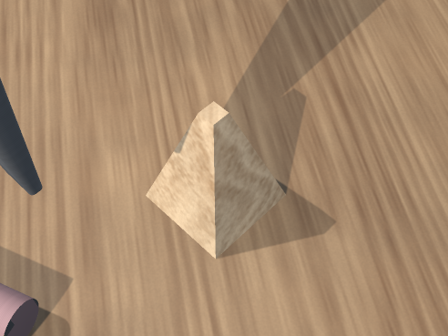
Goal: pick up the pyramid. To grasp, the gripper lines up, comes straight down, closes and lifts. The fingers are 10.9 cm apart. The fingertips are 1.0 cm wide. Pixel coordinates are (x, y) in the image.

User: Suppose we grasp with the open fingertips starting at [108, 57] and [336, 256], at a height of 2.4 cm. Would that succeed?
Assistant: Yes
